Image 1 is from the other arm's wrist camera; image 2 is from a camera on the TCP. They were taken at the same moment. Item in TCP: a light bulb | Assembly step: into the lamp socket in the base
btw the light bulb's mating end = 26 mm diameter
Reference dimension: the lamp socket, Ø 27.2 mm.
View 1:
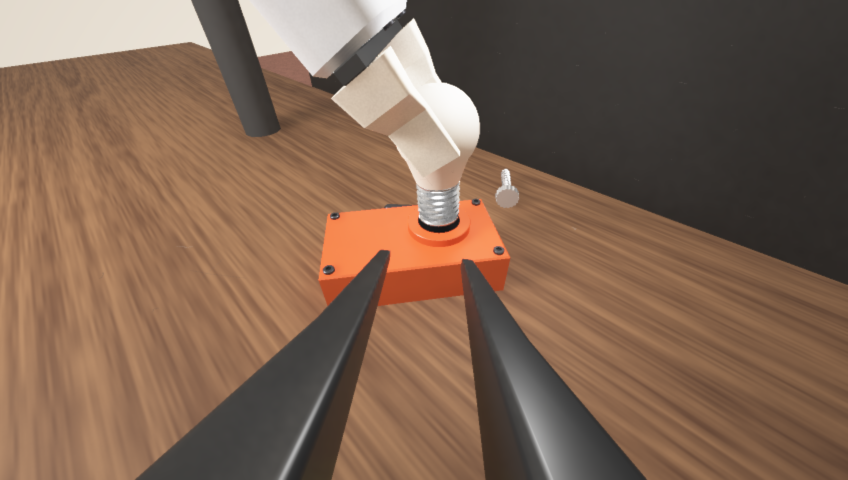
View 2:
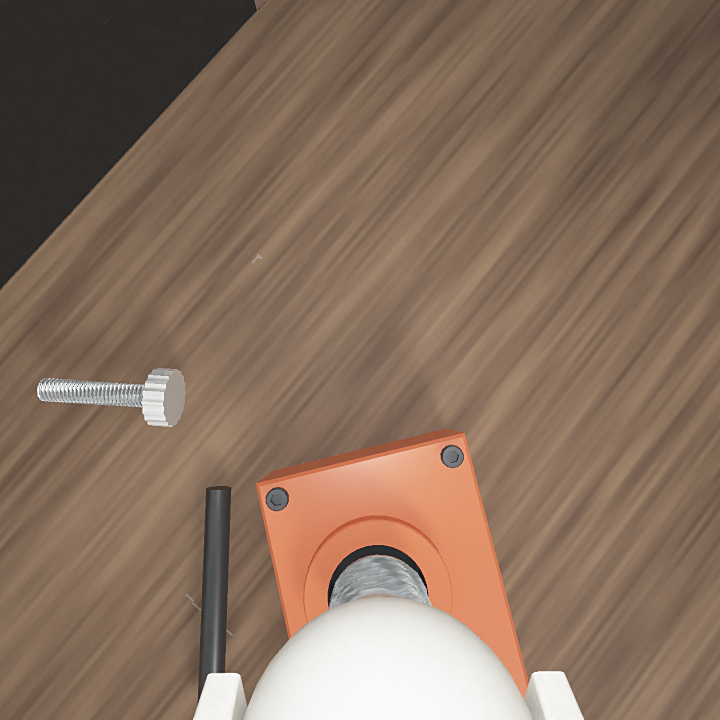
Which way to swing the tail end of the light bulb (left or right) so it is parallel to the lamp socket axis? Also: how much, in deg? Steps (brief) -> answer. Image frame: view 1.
Leading end at (438, 215)
50 mm back along its center line: (436, 138)
If it were straight, that would be at (440, 139)
The difference has a component of 3.6 px left
At about 1.88 px/mm, that's 3.6 / 1.88 = 1.9 mm
Its tail end leans asin(1.9 / 50) = 2° that way, so its leading end points right
Answer: Right, 2°
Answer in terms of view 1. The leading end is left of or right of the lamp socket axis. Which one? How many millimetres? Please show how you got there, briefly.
Leading end at (438, 215), lamp socket at (438, 219)
Gap along the axis ≈ 3.7 mm
Pushed straight in, it lands at (438, 219)
Its miss has a component of 0.0 px left
Scale that way ≈ 1.56 px/mm
Offset = 0.0 / 1.56 = 0.0 mm
Answer: 0.0 mm
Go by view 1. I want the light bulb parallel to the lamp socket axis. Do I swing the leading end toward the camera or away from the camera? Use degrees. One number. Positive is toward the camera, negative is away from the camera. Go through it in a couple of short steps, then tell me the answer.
If it were straight, the light bulb would be seen about 53° from end-on
It's seen about 55° from end-on
Its tail end leans 55 - 53 = 2° away from the camera, so its leading end points toward the camera
Answer: -2
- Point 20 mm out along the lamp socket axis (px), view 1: (439, 193)
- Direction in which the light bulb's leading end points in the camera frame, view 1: [0.06, 0.77, 0.64]
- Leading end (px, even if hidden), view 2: (379, 602)
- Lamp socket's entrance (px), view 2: (377, 596)
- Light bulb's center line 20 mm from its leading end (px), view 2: (381, 642)
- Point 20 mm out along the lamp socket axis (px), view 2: (381, 631)
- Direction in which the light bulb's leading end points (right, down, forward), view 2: [0.02, 0.06, 1.00]
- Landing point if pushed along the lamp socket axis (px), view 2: (378, 596)
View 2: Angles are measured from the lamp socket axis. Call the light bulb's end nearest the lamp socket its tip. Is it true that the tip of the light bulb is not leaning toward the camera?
No
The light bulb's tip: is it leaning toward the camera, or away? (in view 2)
toward
